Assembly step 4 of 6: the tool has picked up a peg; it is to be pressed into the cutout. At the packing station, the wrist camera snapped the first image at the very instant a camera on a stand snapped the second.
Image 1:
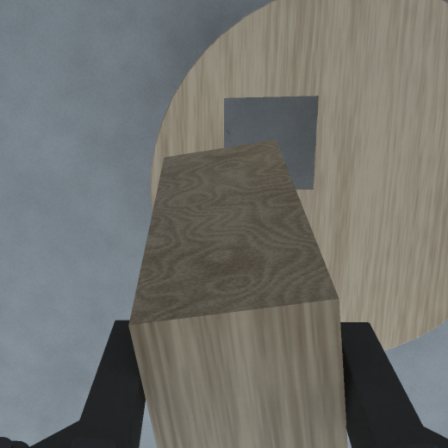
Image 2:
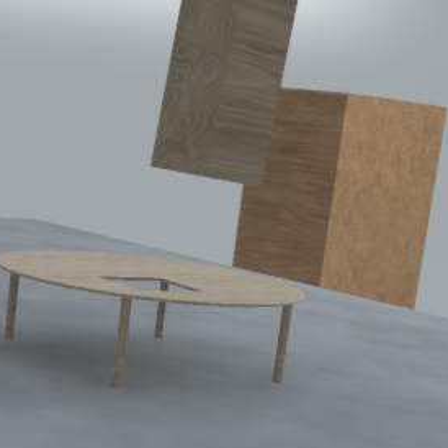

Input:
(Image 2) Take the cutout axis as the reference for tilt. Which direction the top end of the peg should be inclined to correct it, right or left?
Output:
It should be inclined to the left.
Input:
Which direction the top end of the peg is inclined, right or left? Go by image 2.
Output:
It is inclined to the right.
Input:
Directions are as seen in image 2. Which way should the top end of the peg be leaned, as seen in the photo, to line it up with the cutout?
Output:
Left
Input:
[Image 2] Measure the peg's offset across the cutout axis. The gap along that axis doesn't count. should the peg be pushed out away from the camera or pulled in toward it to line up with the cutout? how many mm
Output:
pushed out away from the camera, 9 mm
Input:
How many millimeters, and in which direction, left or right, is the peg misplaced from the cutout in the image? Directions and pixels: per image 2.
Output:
20 mm, right
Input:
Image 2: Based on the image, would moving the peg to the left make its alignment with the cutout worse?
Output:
No
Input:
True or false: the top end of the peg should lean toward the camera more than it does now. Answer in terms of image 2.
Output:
True
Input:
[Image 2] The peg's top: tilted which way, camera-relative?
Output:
Away from the camera.
